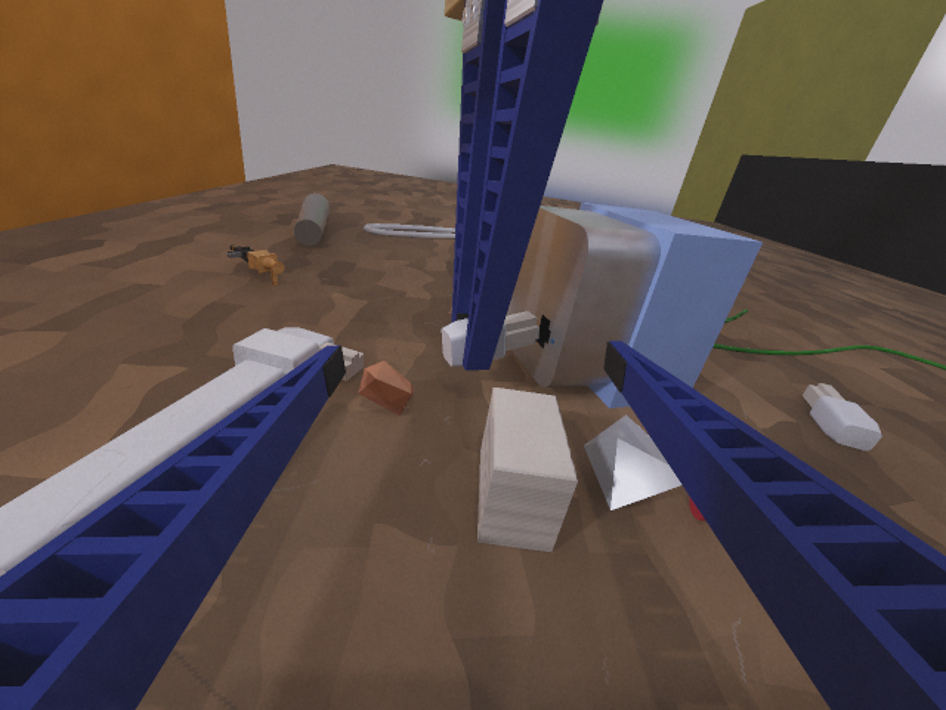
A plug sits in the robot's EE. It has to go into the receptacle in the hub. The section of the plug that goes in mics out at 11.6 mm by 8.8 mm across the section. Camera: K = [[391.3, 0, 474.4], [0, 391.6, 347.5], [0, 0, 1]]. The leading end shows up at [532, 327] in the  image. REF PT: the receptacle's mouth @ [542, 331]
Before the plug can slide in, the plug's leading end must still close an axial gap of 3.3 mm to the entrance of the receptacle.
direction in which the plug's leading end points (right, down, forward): [0.91, -0.22, 0.35]
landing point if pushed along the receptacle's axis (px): [539, 327]
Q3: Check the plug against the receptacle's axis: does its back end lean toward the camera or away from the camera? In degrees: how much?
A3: toward, 3°
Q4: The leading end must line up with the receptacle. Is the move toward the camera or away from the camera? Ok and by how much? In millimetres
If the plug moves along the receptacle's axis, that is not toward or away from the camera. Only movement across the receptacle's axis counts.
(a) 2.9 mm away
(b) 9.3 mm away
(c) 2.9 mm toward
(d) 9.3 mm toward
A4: c
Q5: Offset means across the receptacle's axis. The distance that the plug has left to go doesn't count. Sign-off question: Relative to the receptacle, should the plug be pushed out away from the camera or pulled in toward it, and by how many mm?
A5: In toward the camera, 2.9 mm
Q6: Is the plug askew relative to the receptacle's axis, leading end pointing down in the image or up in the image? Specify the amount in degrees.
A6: up, 12°
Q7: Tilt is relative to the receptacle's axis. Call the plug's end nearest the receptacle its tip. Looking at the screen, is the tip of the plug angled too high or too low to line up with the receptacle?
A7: Too high
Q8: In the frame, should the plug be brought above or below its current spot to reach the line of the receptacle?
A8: Below
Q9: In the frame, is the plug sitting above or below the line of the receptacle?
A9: Above
